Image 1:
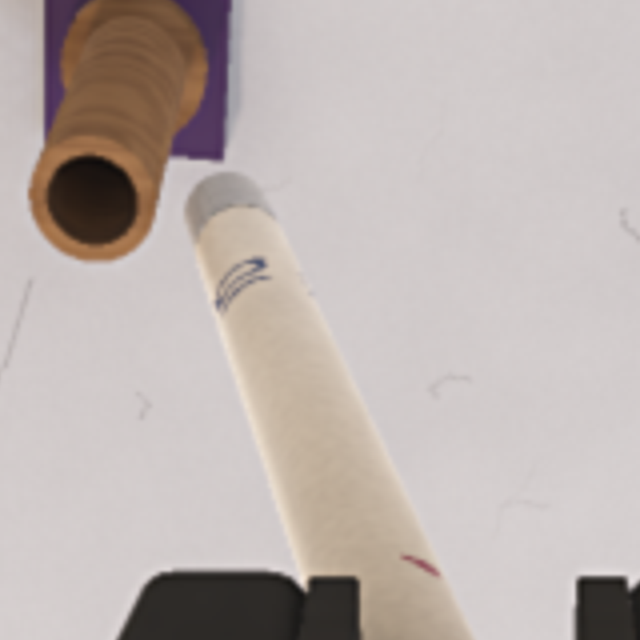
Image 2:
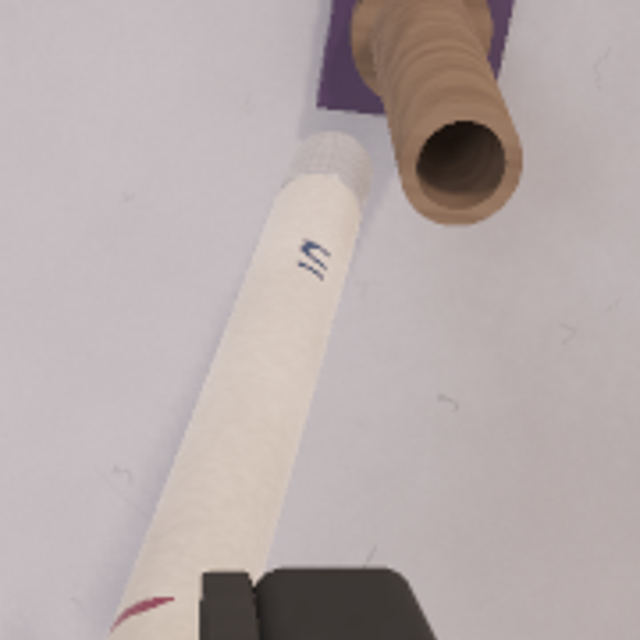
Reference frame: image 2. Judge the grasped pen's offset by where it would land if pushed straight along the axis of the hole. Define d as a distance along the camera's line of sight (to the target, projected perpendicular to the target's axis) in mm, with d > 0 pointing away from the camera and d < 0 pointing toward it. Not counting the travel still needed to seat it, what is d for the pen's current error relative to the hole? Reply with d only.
-3.6
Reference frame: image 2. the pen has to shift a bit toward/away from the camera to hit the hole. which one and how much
away, 3.6 mm
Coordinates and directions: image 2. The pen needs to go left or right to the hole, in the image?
Right
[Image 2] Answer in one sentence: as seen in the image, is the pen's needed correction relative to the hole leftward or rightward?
Its needed correction is rightward.
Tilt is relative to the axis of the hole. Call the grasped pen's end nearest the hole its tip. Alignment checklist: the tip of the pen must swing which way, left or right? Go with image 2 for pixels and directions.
left
